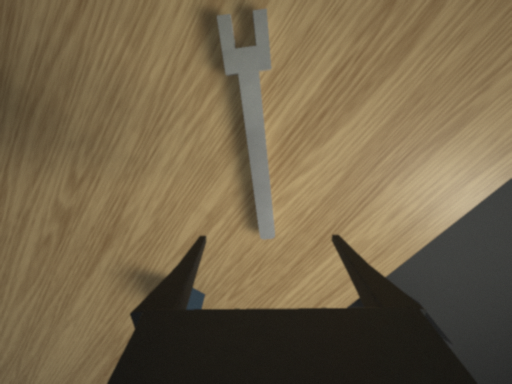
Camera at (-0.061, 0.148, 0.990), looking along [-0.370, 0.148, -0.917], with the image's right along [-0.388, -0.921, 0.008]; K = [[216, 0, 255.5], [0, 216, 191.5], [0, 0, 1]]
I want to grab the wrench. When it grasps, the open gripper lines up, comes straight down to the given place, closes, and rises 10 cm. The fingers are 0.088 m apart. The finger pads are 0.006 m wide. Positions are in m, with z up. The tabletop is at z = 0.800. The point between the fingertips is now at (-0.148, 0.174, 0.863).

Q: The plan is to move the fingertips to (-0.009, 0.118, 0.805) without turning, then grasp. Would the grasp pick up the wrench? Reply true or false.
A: false

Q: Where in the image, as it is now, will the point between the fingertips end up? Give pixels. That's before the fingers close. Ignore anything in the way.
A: (265, 1)

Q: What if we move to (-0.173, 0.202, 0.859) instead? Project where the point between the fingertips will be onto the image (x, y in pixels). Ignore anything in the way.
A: (247, 270)

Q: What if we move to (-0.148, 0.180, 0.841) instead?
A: (259, 224)
